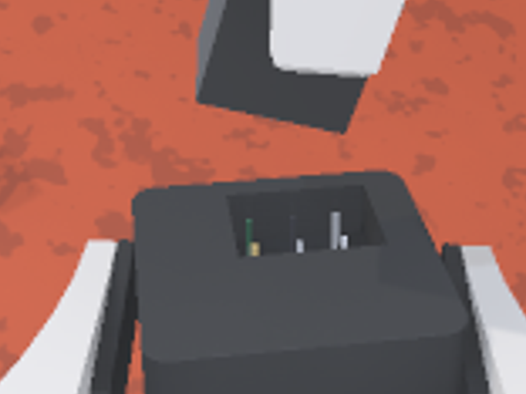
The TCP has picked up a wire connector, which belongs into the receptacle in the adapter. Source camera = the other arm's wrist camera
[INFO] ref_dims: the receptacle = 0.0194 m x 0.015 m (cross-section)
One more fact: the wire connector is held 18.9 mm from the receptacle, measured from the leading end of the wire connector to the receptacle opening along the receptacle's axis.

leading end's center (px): (268, 87)
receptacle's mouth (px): (304, 218)
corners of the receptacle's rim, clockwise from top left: (225, 195), (363, 184), (388, 244), (238, 257)
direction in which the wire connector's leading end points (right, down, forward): [-0.29, 0.79, 0.55]
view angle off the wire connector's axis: 58°
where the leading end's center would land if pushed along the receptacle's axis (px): (269, 213)

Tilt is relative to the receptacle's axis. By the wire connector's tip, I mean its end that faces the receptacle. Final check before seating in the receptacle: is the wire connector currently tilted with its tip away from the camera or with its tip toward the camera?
It is tilted with its tip 6° away from the camera.

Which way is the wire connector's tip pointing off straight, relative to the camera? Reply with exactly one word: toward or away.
away

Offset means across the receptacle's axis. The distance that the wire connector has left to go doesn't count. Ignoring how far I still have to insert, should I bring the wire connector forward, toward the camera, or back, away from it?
I should bring it forward.

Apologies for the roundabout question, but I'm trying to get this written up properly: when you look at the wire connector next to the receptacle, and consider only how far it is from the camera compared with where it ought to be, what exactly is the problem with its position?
It's too far from the camera

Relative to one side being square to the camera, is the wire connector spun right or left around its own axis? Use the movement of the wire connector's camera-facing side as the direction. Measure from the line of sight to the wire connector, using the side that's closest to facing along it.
right

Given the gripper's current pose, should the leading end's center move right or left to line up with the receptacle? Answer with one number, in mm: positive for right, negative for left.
4.7

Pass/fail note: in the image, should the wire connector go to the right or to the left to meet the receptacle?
To the right

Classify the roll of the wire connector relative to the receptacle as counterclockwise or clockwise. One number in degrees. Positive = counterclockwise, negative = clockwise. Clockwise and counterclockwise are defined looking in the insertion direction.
-5

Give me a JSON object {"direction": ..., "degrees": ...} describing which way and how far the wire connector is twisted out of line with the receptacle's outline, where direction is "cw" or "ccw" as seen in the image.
{"direction": "cw", "degrees": 5}
